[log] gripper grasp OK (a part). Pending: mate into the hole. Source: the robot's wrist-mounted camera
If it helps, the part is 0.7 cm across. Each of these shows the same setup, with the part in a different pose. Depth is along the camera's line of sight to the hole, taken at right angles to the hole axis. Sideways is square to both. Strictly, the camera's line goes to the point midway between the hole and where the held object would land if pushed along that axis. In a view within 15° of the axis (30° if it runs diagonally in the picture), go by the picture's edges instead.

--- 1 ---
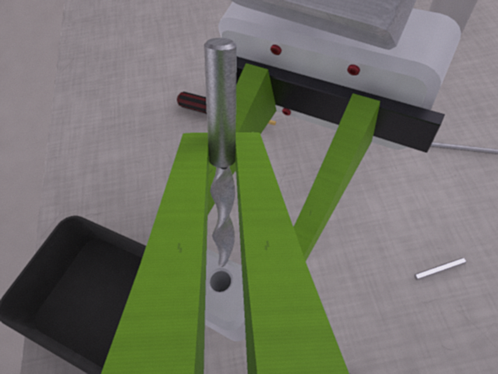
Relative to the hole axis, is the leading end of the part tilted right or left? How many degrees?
Left, 16 deg
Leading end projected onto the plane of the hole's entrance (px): (230, 274)
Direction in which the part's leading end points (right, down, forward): [-0.03, 0.80, 0.61]

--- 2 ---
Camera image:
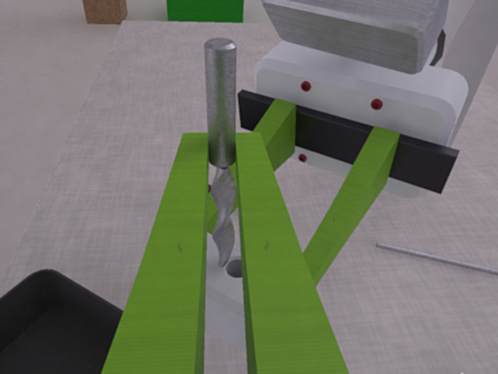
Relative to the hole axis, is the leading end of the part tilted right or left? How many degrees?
0 deg
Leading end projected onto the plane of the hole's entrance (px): (223, 264)
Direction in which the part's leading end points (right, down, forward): [-0.03, 0.80, 0.61]

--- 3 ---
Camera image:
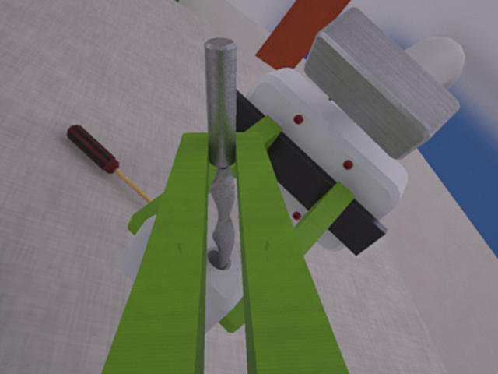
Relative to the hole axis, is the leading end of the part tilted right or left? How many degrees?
Right, 28 deg
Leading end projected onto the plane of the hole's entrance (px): (222, 261)
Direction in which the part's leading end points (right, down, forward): [-0.03, 0.80, 0.61]

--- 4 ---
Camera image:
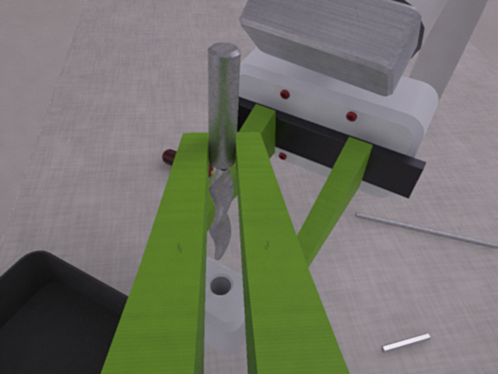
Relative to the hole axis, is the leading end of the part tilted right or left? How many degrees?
Left, 2 deg
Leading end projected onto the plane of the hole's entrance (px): (220, 281)
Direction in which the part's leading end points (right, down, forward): [-0.07, 0.74, 0.67]

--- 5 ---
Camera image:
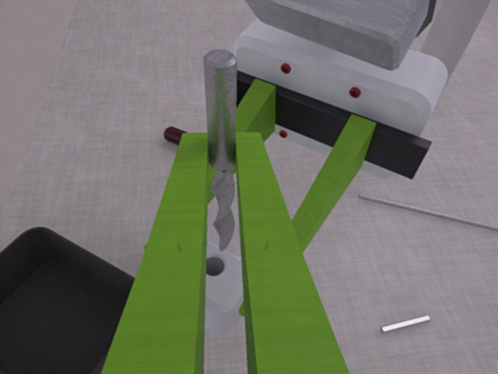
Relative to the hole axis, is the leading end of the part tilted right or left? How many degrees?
0 deg
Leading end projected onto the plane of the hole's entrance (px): (224, 257)
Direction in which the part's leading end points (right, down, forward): [-0.04, 0.67, 0.74]

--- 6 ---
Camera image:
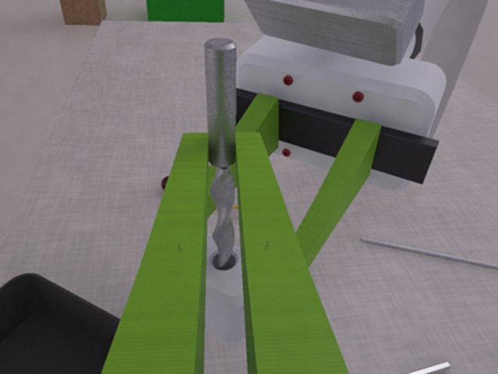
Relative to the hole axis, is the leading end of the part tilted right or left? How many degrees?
0 deg
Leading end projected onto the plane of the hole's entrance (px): (223, 259)
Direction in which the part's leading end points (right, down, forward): [-0.03, 0.80, 0.61]

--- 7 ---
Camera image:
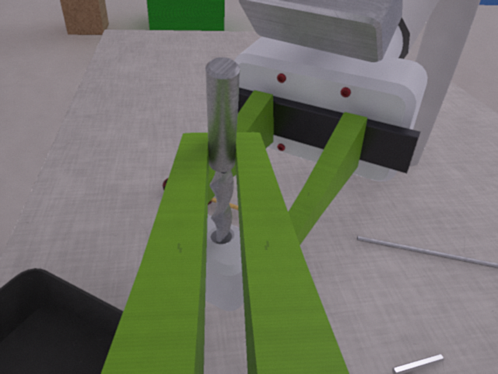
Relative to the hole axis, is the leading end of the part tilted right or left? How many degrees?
Left, 1 deg
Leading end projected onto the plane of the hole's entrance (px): (221, 239)
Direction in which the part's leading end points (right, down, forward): [-0.06, 0.60, 0.80]

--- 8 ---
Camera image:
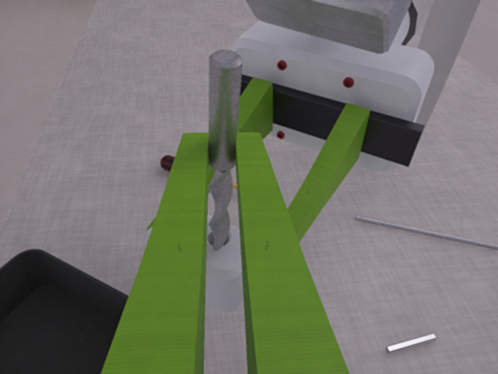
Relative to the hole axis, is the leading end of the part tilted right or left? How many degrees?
Left, 2 deg
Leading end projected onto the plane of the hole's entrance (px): (218, 245)
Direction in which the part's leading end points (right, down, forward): [-0.08, 0.67, 0.74]
